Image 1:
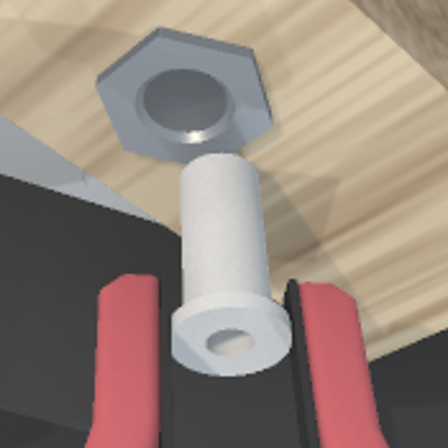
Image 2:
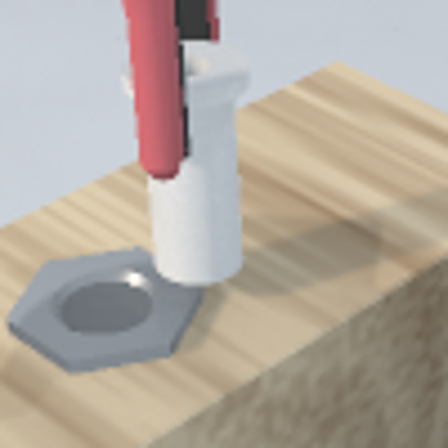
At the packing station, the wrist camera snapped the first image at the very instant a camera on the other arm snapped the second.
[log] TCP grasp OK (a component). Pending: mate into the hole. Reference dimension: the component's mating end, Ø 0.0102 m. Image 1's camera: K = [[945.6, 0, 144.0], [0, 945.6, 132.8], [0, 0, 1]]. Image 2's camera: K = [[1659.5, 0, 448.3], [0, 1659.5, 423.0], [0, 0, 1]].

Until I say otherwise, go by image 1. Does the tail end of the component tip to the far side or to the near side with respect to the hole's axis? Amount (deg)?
0°
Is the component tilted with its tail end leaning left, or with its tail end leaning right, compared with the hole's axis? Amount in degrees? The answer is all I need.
5° right
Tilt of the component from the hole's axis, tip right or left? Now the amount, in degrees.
5° left
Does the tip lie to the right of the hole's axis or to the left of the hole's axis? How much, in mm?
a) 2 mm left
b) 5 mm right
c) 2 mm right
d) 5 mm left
b
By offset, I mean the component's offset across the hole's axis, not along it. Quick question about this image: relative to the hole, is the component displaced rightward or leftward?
It's displaced rightward.
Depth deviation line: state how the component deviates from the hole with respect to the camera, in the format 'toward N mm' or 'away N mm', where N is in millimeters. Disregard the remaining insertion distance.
away 10 mm
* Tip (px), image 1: [218, 180]
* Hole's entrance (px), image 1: [184, 107]
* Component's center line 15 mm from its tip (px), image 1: [225, 273]
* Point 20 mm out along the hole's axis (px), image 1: [172, 230]
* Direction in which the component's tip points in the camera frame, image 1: [0.01, -0.70, 0.71]
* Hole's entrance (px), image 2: [105, 301]
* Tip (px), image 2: [199, 262]
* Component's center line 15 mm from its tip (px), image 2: [191, 146]
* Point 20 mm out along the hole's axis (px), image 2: [84, 152]
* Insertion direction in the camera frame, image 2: [-0.02, 0.75, 0.66]
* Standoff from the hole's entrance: 2 mm
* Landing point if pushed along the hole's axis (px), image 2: [200, 277]
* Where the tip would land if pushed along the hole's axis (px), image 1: [219, 168]
